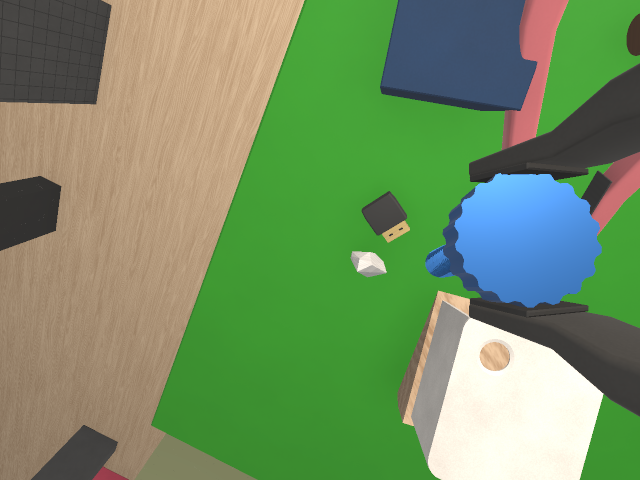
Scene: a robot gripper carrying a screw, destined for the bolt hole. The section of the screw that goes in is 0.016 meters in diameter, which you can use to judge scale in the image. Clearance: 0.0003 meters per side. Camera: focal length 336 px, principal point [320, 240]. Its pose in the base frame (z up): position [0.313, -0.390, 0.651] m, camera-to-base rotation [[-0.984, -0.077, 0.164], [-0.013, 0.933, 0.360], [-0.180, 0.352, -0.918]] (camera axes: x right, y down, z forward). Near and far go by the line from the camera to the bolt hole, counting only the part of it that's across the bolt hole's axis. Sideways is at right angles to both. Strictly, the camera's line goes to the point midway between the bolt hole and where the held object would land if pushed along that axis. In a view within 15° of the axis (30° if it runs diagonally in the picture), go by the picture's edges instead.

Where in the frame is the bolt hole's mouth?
[495, 357]
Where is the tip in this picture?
[439, 263]
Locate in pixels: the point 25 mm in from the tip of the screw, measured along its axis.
[452, 259]
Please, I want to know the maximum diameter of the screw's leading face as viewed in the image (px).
27
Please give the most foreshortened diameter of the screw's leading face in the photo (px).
25
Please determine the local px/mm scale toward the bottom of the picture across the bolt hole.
1.8
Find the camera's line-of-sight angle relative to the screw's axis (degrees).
14
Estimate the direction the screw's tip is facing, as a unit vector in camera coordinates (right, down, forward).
[0.10, 0.15, 0.98]
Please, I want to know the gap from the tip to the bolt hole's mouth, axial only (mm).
5
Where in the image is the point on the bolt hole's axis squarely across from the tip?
[499, 360]
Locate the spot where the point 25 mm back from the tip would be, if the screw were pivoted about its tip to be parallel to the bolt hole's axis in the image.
[452, 266]
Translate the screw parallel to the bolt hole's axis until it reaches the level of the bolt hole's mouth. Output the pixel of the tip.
[436, 262]
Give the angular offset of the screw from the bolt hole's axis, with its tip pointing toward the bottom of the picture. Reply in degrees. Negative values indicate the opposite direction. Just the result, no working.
+7
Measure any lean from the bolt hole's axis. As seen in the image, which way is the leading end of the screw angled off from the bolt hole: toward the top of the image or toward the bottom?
bottom
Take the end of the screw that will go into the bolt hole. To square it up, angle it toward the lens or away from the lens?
Toward the lens
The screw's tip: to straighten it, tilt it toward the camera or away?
Toward, by 4°.
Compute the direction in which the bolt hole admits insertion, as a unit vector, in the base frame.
[0.07, 0.36, -0.93]
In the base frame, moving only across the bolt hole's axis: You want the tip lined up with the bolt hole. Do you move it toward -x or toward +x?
-x
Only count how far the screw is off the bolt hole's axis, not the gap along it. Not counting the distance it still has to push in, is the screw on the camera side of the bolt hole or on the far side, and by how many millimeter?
On the camera side, 54 mm.
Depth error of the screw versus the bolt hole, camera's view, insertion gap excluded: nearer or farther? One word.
nearer
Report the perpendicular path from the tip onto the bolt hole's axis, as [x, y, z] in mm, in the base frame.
[-35.9, 47.7, 16.0]
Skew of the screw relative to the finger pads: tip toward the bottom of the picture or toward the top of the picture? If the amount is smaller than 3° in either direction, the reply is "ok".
Down
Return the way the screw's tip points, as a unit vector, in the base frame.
[0.05, 0.49, -0.87]
